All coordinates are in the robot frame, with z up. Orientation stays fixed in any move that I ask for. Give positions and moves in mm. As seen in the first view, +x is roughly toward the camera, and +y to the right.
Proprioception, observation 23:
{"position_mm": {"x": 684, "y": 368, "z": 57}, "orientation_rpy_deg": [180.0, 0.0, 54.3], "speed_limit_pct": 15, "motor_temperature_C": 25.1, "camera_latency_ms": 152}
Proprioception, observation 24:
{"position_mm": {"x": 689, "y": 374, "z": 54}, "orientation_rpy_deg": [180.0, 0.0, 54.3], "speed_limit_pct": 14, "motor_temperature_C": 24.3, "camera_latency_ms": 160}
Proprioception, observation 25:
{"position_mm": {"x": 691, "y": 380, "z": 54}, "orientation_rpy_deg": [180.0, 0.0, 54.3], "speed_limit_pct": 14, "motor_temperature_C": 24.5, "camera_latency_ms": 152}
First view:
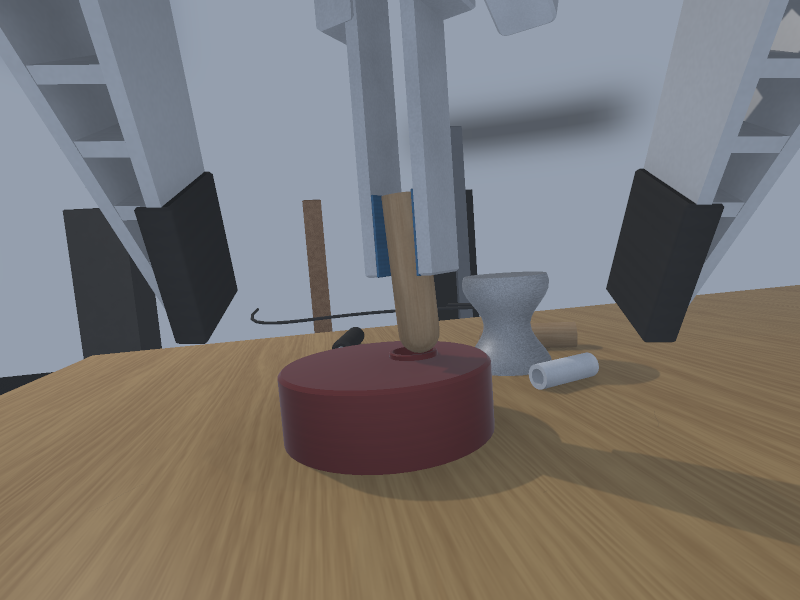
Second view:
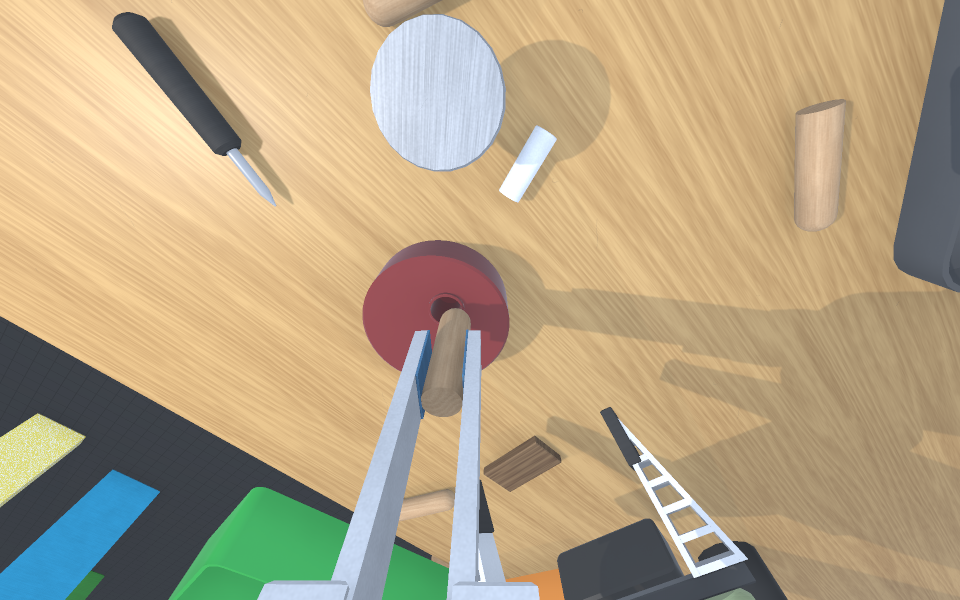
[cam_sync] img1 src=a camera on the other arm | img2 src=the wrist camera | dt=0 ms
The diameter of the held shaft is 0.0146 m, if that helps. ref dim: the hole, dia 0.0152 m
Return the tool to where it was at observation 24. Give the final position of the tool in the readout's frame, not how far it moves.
{"x": 689, "y": 374, "z": 54}
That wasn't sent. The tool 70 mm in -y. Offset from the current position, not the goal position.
{"x": 0, "y": -70, "z": 0}
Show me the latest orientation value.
[180.0, 0.0, 54.3]
